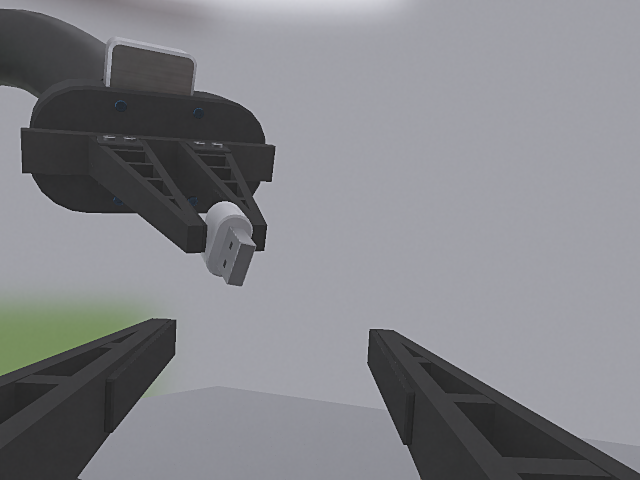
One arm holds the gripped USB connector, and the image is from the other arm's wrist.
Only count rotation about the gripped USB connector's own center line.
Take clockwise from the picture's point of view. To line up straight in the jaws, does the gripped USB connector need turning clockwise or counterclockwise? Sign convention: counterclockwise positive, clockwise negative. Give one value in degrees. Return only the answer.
12
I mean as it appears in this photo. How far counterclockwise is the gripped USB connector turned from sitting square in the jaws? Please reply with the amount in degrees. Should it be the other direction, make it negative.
-12
